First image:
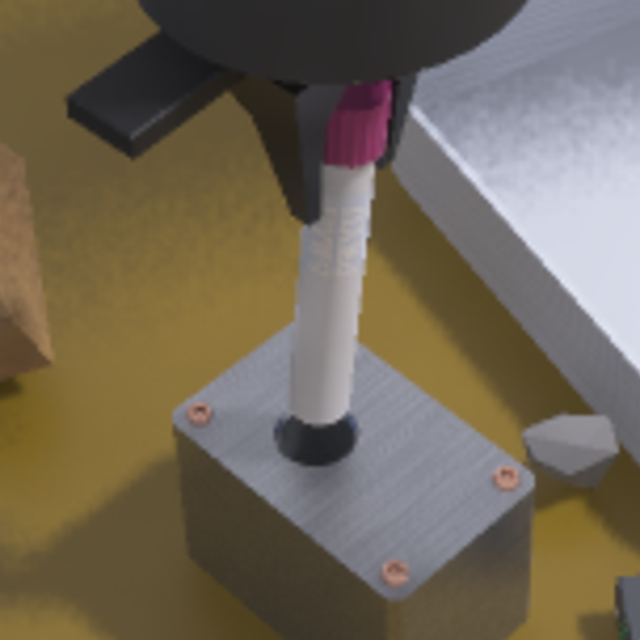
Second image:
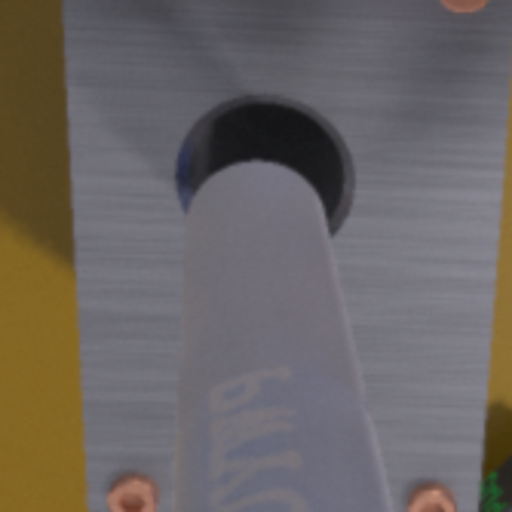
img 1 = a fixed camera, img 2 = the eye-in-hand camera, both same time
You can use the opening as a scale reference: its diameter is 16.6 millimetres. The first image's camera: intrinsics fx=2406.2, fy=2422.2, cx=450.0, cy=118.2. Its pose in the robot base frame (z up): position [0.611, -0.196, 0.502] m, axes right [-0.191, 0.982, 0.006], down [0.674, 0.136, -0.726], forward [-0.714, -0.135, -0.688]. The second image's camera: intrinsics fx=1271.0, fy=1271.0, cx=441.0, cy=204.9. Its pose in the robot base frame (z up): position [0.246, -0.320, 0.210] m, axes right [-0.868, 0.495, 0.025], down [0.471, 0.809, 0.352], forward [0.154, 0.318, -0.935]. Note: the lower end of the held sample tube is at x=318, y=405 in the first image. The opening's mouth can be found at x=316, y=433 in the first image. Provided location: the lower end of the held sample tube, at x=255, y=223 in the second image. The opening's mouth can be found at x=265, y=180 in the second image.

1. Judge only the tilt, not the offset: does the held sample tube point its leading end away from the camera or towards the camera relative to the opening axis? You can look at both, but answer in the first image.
towards
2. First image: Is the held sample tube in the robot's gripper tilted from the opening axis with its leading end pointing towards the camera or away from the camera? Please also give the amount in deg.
6 deg towards
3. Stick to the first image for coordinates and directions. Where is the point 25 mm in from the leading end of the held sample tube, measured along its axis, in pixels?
x=326, y=320
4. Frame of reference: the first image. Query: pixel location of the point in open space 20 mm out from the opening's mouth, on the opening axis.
x=313, y=374
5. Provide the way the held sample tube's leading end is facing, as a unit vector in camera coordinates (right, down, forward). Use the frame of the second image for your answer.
[-0.17, -0.35, 0.92]
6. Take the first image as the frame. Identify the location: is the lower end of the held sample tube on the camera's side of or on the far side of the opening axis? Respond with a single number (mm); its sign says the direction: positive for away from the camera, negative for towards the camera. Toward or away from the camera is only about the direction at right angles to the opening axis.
-0.6
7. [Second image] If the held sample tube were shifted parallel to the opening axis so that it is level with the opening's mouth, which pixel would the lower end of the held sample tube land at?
x=266, y=188
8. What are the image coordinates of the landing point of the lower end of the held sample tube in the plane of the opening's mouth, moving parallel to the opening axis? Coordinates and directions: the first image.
x=319, y=435
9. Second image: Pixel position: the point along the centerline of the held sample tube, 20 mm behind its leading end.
x=263, y=309
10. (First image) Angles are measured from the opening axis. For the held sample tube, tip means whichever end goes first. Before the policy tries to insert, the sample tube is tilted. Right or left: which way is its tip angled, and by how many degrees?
Left, 6 degrees
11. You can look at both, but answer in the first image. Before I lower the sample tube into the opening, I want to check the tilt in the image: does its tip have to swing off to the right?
Yes
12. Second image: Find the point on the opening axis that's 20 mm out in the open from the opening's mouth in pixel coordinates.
x=242, y=254
